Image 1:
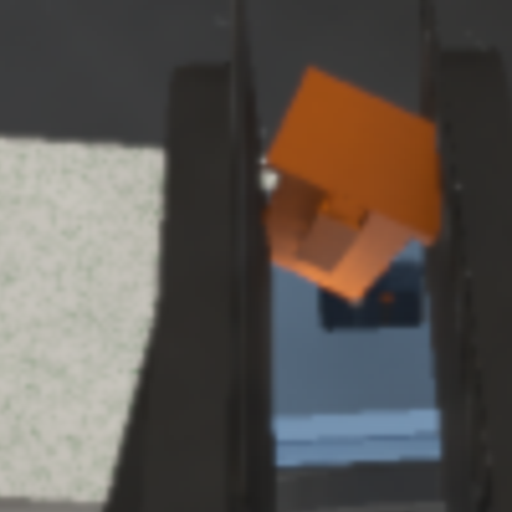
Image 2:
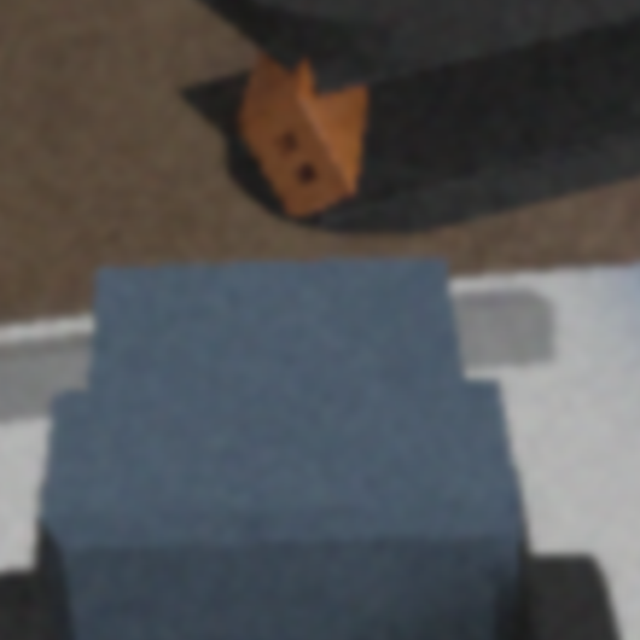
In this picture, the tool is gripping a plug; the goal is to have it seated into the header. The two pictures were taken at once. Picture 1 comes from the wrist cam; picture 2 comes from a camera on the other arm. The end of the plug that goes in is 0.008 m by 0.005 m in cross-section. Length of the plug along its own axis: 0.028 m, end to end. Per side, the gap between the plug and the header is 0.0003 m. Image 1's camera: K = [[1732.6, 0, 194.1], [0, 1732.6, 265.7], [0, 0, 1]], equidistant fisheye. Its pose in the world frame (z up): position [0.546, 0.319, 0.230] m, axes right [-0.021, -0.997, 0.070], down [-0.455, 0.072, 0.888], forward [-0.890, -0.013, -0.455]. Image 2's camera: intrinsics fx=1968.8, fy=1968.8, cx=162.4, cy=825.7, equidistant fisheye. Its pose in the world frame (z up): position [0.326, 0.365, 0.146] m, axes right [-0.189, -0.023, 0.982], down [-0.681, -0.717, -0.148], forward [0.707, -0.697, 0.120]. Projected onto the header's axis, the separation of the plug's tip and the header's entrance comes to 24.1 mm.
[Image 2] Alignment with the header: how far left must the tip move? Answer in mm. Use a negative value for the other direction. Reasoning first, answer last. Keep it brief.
Tip at x=296, y=158, header at x=277, y=419
Gap along the axis ≈ 24.1 mm
Pushed straight in, it lands at x=309, y=368
Its miss has a component of 34.6 px right
Scale that way ≈ 17.27 px/mm
Offset = 34.6 / 17.27 = 2.0 mm
Answer: 2.0
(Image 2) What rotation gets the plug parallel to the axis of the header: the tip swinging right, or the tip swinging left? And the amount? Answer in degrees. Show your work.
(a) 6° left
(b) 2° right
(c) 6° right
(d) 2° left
Tip at x=296, y=158
10 mm back along its center line: x=306, y=104
If it were straight, that would be at x=291, y=89
The difference has a component of 14.4 px right
At about 14.08 px/mm, that's 14.4 / 14.08 = 1.0 mm
Its tail end leans asin(1.0 / 10) = 6° that way, so its tip points left
Answer: c
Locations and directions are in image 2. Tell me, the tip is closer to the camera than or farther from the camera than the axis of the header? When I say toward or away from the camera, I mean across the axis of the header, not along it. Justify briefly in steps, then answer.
Image 2: tip at x=296, y=158, header at x=277, y=419
Image 1: tip at x=317, y=242, header at x=371, y=295
Let g be the gap along the axis, d the offset away from image 2's camera, and s the offset to the right in image 2
s ≈ 2.0 mm
In image 2 it looks 17.7 mm out along the axis: 0.61 g - 0.79 d + 0.01 s = 17.7
In image 1 it looks -3.6 mm across the axis (right is positive): 1.0 d + 0.04 s = -3.6
Solving: g = 24.2 mm, d = -3.7 mm
Answer: Closer
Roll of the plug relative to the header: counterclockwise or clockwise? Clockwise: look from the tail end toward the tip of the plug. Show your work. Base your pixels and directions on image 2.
Across its tip, its midline runs from x=263, y=173 to x=329, y=143
Matched to the header, that would run from x=259, y=158 to x=333, y=159
So it's rolled about 27° clockwise
Answer: Clockwise
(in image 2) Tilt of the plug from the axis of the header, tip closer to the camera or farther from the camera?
Closer
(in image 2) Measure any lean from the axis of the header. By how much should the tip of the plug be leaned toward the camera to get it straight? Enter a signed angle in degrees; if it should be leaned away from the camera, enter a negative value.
-7°
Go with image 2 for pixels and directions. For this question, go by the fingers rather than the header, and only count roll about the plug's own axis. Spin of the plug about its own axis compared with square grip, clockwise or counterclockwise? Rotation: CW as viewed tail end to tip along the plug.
Clockwise
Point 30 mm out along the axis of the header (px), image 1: x=370, y=186
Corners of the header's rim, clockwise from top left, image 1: x=316, y=264, x=422, y=258, x=426, y=326, x=319, y=332
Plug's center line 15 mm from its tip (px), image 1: x=343, y=200
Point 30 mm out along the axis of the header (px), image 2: x=267, y=162
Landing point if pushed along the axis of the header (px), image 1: x=327, y=321
